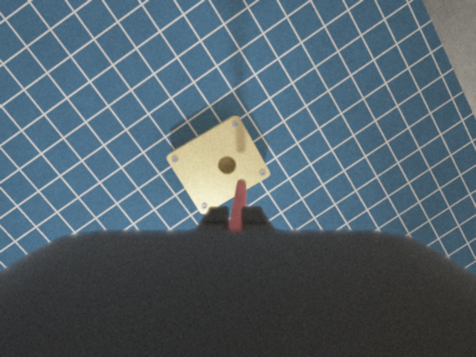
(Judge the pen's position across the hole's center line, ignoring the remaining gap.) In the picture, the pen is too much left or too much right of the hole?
Too much right
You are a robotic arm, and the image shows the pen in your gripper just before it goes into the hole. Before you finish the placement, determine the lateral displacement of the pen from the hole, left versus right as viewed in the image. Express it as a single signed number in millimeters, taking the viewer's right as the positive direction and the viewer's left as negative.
+8.5 mm
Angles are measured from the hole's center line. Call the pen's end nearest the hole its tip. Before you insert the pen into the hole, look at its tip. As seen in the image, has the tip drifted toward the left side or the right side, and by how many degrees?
The right side, 7.2 degrees
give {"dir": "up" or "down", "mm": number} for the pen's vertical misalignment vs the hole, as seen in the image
{"dir": "down", "mm": 8.2}
